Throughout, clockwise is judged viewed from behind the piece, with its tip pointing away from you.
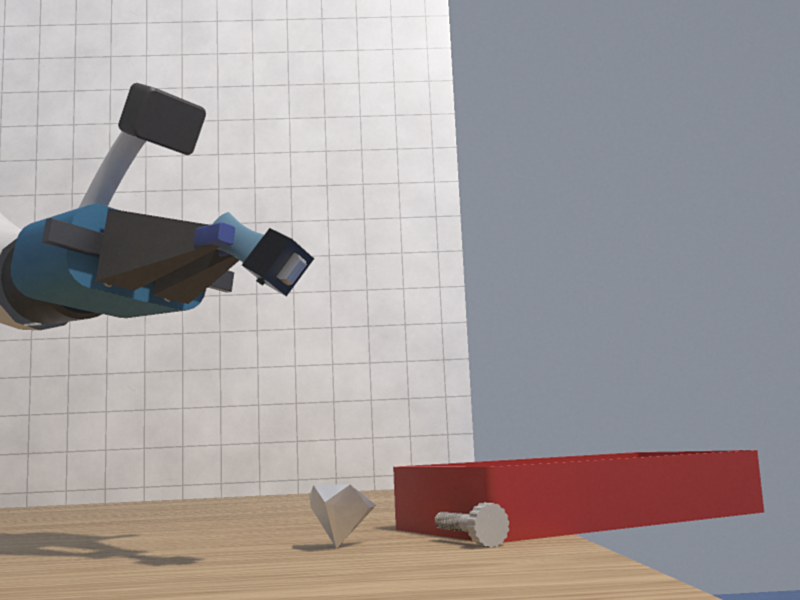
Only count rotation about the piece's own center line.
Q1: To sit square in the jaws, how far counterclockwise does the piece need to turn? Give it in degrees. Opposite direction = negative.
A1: -18
